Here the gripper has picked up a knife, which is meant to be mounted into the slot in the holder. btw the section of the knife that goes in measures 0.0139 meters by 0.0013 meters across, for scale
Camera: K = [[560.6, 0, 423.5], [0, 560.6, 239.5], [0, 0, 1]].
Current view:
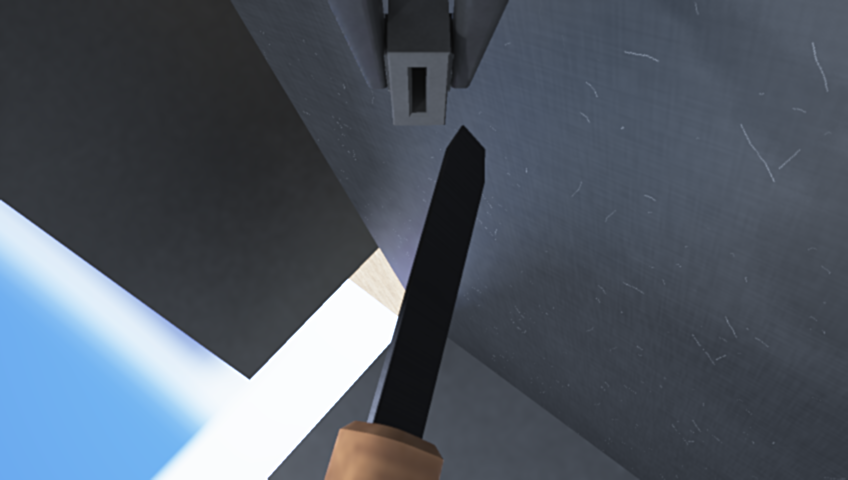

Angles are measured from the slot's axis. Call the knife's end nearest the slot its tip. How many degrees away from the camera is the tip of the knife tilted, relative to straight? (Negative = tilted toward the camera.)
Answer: 5°

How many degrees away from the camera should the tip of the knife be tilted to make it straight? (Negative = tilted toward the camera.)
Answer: -5°

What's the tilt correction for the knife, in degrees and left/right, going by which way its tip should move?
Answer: 15° left

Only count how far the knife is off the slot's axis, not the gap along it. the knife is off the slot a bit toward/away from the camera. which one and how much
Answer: away, 13.5 mm

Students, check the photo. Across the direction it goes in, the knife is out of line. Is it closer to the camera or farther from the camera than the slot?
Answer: Farther

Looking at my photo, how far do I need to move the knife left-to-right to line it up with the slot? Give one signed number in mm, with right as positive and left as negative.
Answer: -11.6 mm

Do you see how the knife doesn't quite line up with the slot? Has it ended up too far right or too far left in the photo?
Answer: It's ended up too far right.

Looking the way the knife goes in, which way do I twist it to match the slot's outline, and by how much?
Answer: Clockwise, 39°
